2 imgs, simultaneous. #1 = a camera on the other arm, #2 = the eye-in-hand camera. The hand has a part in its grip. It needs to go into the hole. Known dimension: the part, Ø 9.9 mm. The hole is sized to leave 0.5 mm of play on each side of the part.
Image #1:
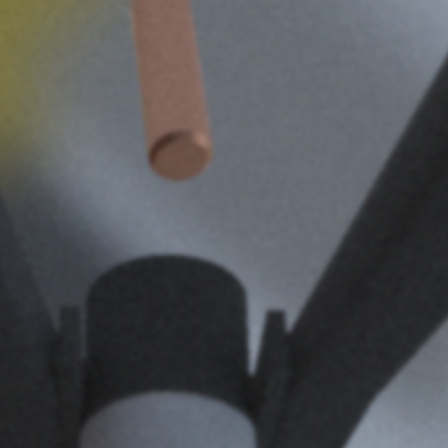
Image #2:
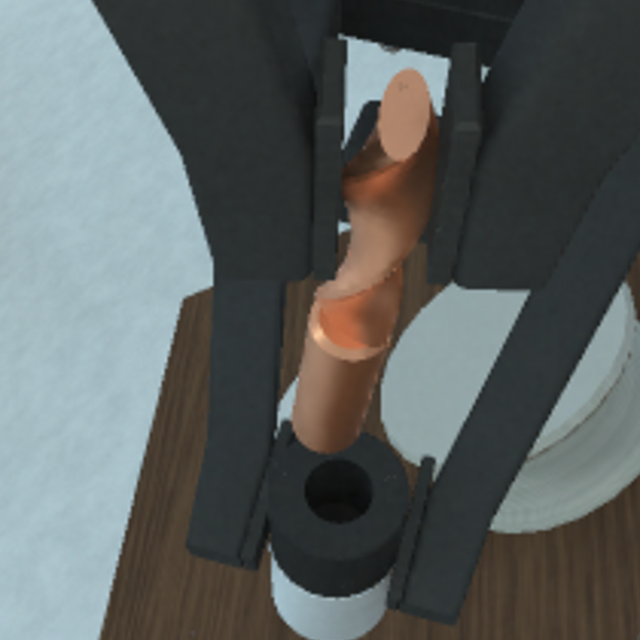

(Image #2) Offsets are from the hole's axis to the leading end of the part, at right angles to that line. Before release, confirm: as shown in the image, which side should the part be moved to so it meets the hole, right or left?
Right
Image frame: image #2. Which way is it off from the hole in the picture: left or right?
Left
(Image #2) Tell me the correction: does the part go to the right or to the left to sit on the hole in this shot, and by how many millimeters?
To the right, 3 millimeters
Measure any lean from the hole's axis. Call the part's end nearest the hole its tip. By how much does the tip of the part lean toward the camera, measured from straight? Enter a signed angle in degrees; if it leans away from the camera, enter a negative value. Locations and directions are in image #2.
-4°
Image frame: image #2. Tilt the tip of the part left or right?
Right
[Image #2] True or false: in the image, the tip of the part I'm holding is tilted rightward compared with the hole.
False
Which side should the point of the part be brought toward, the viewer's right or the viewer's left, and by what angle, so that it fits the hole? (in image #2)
The viewer's right, 4°
